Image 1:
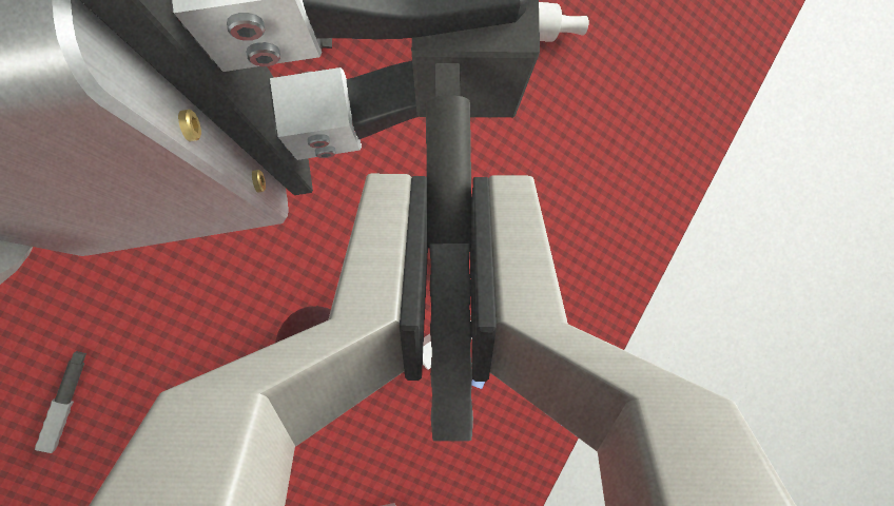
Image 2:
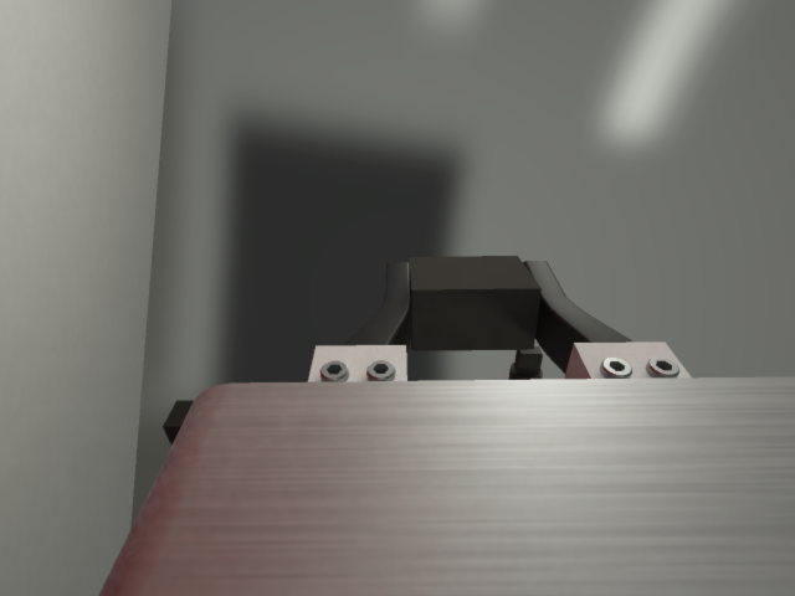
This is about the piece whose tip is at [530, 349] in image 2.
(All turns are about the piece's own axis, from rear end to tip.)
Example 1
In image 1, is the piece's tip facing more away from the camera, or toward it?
Away
